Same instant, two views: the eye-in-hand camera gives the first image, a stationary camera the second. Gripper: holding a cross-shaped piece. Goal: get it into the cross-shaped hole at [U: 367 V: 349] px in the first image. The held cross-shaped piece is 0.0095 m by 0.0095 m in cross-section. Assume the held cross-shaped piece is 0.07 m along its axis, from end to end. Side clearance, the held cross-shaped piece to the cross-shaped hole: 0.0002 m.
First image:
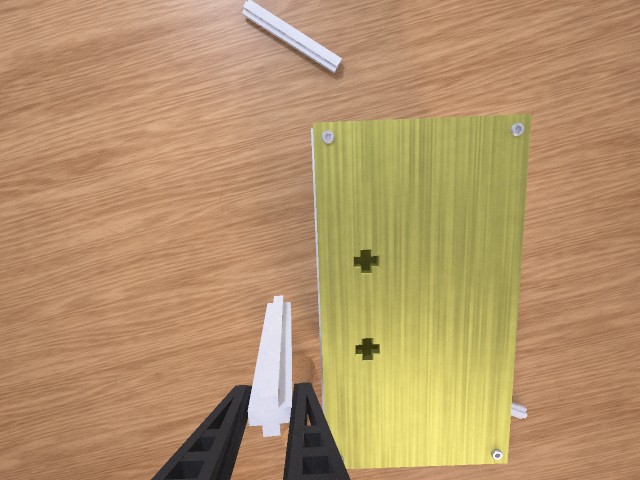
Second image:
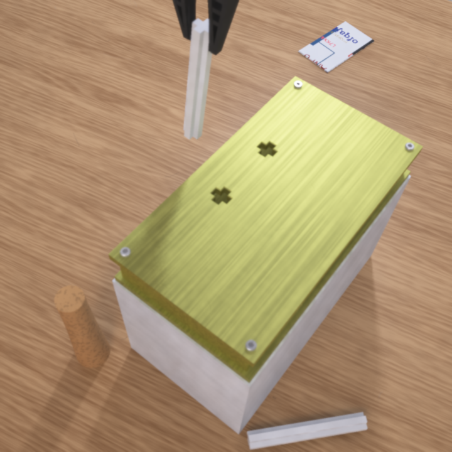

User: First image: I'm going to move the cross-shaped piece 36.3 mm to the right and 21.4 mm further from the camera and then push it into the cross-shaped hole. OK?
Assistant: Not yet. Tilt the cross-shaped piece's back end 5° to the left, pivoting on its tip. Then make that move, and push it straight in.
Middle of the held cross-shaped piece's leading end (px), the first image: (279, 306)
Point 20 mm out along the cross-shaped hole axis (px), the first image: (375, 376)
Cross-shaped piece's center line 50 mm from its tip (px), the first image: (274, 369)
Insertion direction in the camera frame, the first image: [0.00, -0.18, 0.98]
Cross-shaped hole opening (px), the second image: (221, 195)
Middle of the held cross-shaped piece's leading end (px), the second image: (192, 132)
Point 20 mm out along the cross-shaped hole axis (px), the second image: (222, 170)
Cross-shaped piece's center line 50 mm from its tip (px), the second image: (200, 60)
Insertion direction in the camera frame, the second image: [-0.04, 0.54, 0.84]
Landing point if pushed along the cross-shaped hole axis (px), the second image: (192, 134)
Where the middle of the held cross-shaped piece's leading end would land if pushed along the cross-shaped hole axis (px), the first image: (279, 305)
